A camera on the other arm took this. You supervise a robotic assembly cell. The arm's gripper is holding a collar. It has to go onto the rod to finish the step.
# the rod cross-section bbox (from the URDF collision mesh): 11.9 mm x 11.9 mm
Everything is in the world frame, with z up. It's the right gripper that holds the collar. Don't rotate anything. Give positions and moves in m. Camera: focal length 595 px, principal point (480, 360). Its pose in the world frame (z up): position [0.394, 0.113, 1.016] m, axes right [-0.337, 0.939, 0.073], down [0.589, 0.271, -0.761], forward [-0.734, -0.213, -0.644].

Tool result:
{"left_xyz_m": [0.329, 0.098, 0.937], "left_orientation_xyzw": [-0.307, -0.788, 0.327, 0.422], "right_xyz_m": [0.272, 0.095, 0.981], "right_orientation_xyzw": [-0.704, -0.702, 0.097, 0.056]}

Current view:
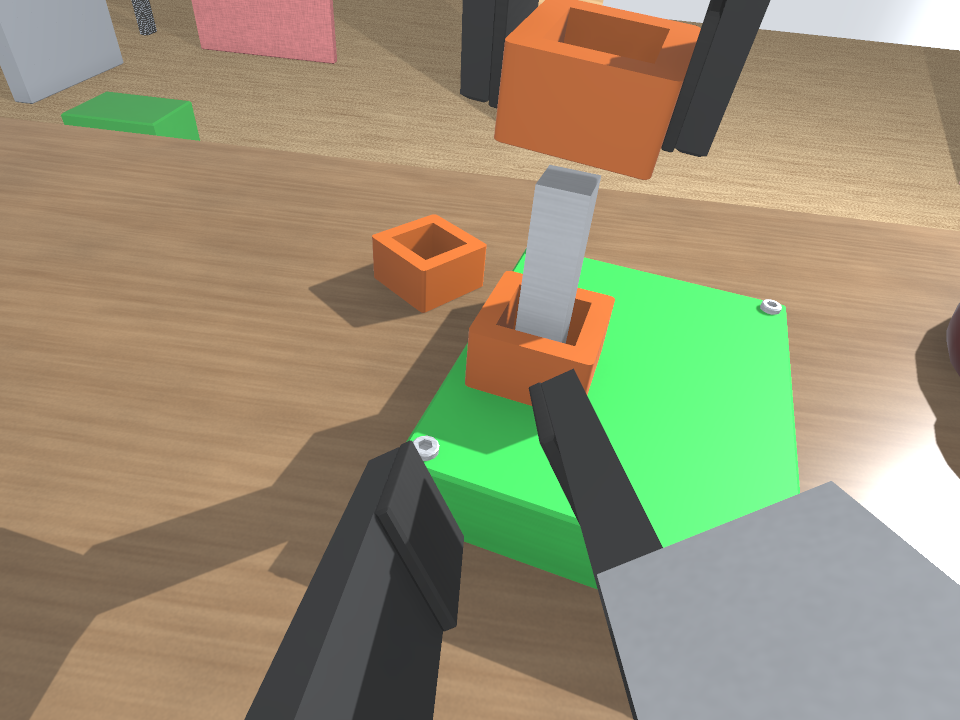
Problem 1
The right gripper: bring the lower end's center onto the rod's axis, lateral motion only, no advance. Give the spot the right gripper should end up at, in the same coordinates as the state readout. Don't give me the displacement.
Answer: [0.274, 0.093, 0.981]

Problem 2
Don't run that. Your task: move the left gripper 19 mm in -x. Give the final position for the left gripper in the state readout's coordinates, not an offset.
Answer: [0.310, 0.098, 0.937]
